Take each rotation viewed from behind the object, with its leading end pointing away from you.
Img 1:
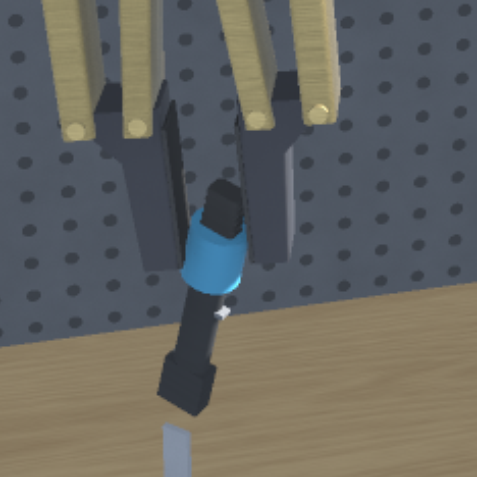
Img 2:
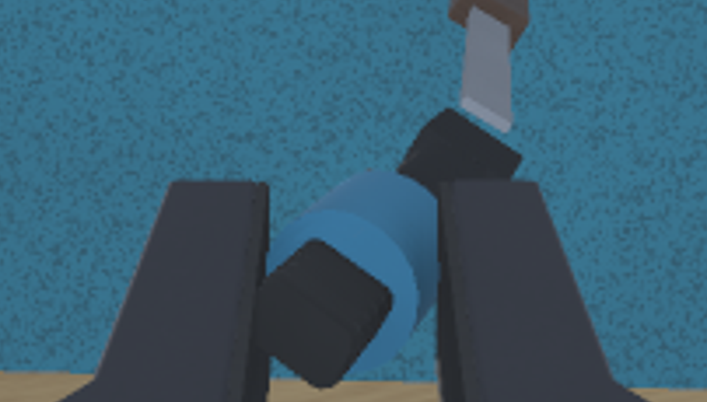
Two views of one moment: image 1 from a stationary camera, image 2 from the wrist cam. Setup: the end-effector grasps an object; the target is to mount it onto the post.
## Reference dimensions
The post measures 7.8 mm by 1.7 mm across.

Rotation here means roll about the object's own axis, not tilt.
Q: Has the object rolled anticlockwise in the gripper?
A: No
